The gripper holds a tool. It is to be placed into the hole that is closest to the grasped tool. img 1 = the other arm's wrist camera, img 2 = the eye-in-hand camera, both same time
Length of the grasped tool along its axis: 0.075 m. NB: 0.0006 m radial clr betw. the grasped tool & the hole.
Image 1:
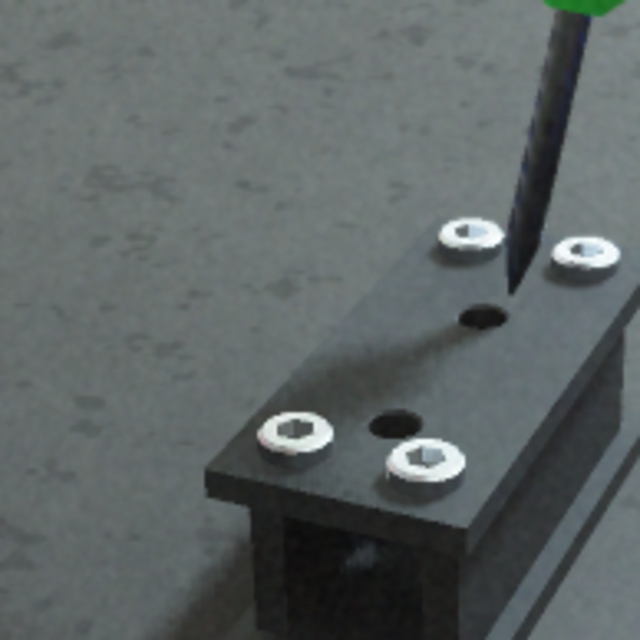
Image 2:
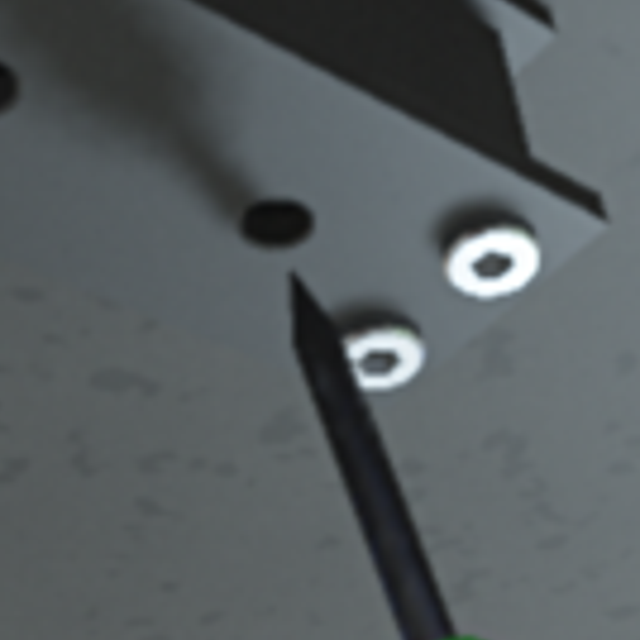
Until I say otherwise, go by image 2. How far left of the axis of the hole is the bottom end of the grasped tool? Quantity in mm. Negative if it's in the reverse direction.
-0.5

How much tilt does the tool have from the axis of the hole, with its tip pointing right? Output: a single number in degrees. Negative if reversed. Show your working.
Tip at [291, 272]
20 mm back along its center line: [404, 570]
If it were straight, that would be at [330, 545]
The difference has a component of 71.1 px right
At about 17.76 px/mm, that's 71.1 / 17.76 = 4.0 mm
Its tail end leans asin(4.0 / 20) = 12° that way, so its tip points left
So: -12

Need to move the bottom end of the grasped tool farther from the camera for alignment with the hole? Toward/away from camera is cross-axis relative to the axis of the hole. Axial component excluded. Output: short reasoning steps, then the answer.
Image 2: tip at [291, 272], hole at [276, 225]
Image 1: tip at [510, 295], hole at [482, 316]
Let g be the gap along the axis, d the offset away from image 2's camera, and s the offset to the right in image 2
s ≈ 0.5 mm
In image 2 it looks 2.9 mm out along the axis: 0.74 g + 0.67 d = 2.9
In image 1 it looks 2.5 mm across the axis (right is positive): 0.93 d - 0.38 s = 2.5
Solving: g = 1.3 mm, d = 2.9 mm
So: No

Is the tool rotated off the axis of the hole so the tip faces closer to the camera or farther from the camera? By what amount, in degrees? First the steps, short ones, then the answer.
If it were straight, the tool would be seen about 49° from end-on
It's seen about 67° from end-on
Its tail end leans 67 - 49 = 18° farther from the camera, so its tip points closer to the camera
So: Closer, 18°
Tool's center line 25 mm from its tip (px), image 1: [574, 13]
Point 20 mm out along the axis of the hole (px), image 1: [484, 105]
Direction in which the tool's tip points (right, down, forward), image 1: [-0.18, 0.95, 0.25]
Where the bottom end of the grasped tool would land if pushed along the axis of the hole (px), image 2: [289, 256]
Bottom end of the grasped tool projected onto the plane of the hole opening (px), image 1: [510, 308]

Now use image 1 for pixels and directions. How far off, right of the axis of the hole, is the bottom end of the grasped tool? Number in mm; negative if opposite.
+2.5

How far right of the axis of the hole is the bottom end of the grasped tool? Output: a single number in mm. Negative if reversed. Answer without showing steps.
+2.5
